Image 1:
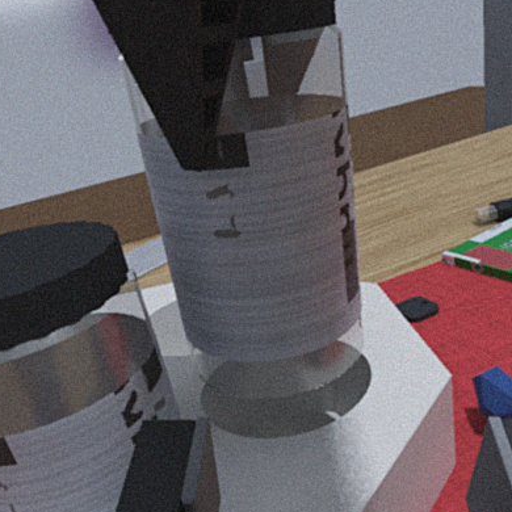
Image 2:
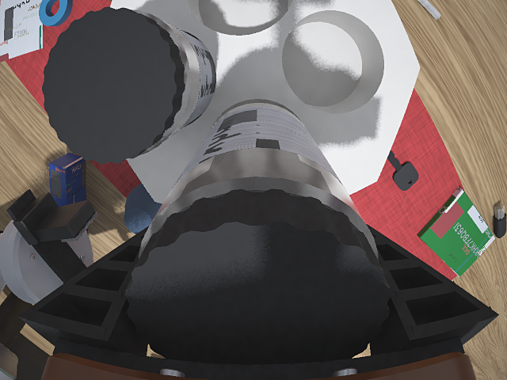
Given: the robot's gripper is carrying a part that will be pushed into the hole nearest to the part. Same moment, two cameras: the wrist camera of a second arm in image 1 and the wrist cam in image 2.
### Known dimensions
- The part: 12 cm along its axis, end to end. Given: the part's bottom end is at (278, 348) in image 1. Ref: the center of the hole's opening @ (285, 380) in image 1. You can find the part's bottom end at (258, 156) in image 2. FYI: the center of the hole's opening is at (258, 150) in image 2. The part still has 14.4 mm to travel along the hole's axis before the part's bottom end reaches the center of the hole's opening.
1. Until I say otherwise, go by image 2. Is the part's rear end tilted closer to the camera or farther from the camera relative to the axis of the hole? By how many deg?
Farther, 3°
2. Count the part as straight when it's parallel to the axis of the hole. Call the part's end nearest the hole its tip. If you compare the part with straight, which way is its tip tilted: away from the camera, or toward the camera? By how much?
Toward the camera, 3 degrees
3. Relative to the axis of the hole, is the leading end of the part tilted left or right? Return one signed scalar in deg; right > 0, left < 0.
0
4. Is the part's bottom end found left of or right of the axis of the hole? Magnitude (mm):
Right, 0.5 mm
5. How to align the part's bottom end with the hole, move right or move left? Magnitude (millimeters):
Left, 0.5 mm
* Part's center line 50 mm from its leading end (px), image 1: (259, 223)
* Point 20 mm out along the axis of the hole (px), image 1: (276, 336)
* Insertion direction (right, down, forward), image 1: [0.15, 0.88, 0.44]
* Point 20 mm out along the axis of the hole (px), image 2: (258, 159)
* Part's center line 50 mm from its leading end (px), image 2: (258, 194)
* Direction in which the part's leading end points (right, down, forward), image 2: [0.02, -0.44, 0.90]
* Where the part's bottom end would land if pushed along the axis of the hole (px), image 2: (258, 150)
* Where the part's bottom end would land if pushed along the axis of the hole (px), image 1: (285, 379)
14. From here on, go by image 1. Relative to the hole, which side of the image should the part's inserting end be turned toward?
Right
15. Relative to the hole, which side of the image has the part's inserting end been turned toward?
Left
